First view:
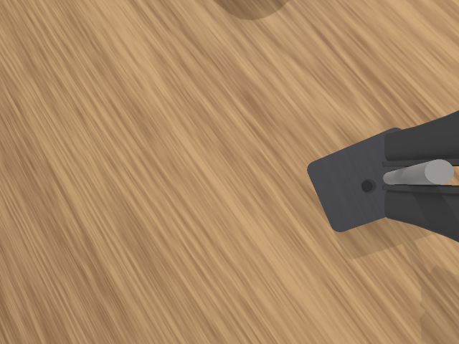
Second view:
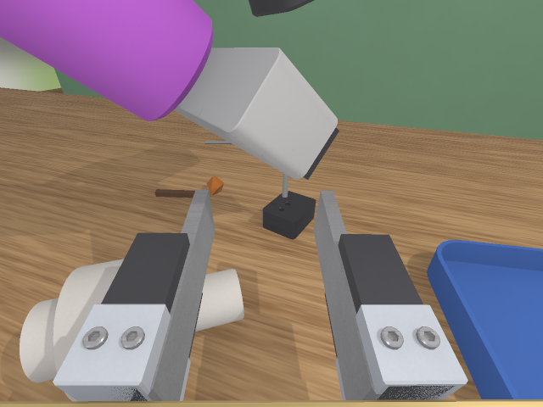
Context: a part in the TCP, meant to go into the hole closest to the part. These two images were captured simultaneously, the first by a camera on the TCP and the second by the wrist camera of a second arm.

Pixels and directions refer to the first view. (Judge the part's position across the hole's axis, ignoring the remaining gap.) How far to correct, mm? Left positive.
-2.8 mm
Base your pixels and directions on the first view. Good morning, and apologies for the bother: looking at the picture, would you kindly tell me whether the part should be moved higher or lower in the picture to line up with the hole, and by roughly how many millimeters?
Higher, by 0.7 mm
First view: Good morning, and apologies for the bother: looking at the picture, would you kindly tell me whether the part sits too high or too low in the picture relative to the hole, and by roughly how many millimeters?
Too low, by 0.7 mm
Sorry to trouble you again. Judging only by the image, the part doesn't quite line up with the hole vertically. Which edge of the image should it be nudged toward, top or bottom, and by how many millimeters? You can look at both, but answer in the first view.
Top, 0.7 mm
